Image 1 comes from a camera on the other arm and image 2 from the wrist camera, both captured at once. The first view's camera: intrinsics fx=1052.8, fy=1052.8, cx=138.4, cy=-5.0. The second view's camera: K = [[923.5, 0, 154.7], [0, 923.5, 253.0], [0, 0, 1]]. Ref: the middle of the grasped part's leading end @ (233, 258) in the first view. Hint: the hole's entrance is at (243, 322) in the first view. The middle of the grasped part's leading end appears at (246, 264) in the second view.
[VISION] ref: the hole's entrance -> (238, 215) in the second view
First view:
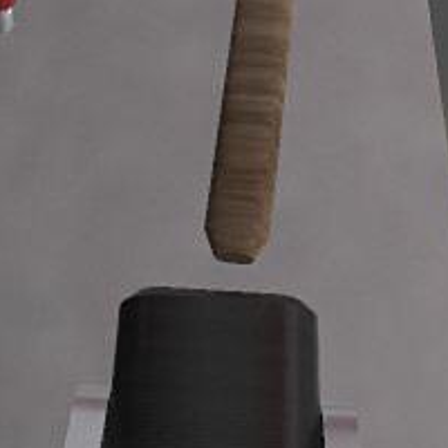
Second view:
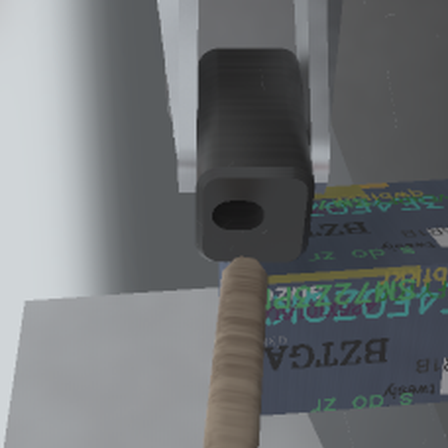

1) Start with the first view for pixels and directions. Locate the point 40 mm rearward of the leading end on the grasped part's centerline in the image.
(262, 23)

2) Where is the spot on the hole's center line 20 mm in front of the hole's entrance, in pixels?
(247, 187)

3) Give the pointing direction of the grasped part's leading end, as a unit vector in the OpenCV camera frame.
[-0.17, 0.83, -0.54]

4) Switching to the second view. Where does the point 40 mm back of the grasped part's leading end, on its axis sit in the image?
(234, 408)

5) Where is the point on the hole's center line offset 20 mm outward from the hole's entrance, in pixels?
(240, 281)

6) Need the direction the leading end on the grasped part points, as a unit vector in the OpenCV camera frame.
[0.13, -0.64, 0.76]

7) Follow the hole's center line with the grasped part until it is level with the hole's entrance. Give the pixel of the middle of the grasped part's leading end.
(244, 230)

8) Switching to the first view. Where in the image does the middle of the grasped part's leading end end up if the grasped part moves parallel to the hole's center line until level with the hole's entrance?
(231, 333)

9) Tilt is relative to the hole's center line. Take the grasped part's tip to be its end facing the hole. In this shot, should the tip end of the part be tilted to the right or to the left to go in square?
It should be tilted to the right.

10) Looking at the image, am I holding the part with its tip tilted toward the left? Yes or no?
Yes

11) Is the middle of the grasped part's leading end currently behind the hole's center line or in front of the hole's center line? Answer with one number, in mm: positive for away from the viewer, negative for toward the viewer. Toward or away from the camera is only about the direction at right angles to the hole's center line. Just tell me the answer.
4

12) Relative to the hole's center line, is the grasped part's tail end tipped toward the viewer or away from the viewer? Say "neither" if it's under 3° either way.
toward

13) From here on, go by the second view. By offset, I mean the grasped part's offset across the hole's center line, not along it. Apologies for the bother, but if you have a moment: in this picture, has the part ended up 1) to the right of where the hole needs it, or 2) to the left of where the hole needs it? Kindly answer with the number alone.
1

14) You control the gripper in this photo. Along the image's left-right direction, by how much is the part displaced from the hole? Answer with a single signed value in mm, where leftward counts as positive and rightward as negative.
-1 mm

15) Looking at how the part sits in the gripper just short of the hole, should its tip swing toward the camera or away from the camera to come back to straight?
Its tip should swing 4° toward the camera.

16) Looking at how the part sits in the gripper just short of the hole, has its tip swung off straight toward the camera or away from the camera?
Its tip has swung 4° away from the camera.
